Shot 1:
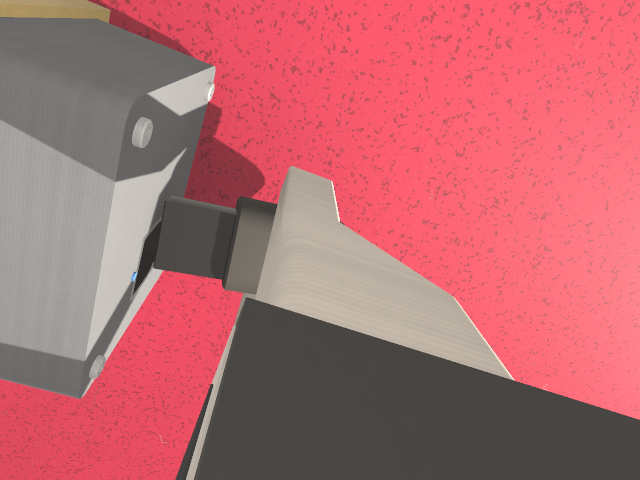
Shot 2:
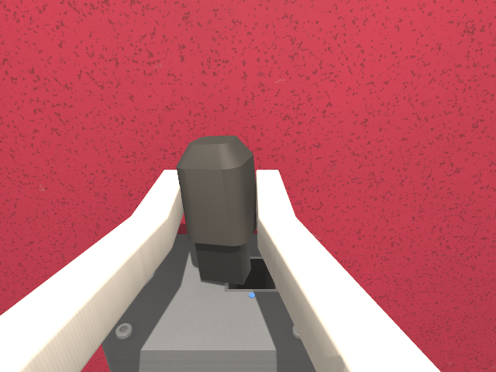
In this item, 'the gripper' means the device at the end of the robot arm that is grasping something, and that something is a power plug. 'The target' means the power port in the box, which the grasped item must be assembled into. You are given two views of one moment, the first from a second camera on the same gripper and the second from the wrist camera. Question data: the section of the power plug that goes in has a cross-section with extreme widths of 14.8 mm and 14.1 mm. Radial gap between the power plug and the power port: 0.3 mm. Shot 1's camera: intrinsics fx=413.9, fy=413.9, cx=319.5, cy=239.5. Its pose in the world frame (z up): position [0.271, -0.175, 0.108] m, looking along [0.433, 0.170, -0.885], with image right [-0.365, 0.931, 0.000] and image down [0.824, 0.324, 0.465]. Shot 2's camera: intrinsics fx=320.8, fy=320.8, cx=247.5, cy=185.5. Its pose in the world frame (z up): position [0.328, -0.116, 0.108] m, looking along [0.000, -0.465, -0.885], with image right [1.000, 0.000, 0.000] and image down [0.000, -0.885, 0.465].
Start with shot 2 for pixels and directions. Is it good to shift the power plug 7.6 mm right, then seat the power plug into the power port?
Not yet. Tilt the power plug's back end 4 deg right and 8 deg closer to the camera, pivoting on its tip. Twist it 17 deg counterclockwise, as seen from its back end. Then make that move, and guide it straight in.
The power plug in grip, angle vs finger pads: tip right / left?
Right
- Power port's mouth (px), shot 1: (150, 252)
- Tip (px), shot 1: (164, 228)
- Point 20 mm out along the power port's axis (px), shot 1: (233, 279)
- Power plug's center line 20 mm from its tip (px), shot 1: (252, 244)
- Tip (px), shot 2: (229, 269)
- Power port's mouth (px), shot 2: (251, 273)
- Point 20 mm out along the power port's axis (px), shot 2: (251, 224)
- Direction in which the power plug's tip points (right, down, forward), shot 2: [0.08, 0.94, 0.34]
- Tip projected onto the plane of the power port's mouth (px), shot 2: (229, 273)
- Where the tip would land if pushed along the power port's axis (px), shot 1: (156, 225)
